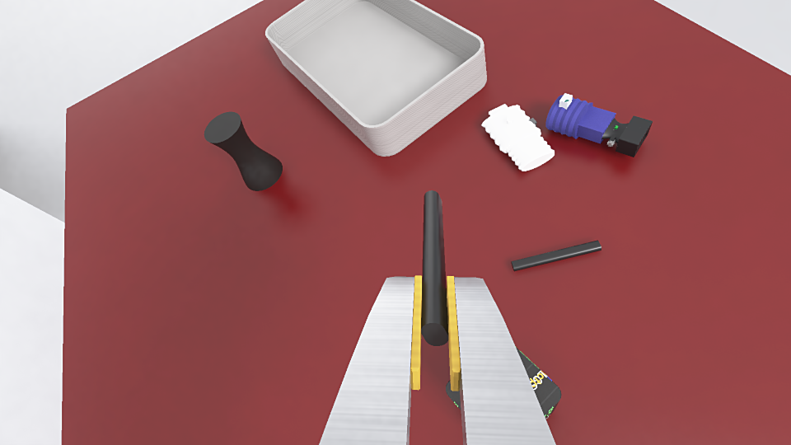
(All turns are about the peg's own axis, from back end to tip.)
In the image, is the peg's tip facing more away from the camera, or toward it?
Away

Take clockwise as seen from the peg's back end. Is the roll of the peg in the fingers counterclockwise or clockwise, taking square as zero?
Counterclockwise
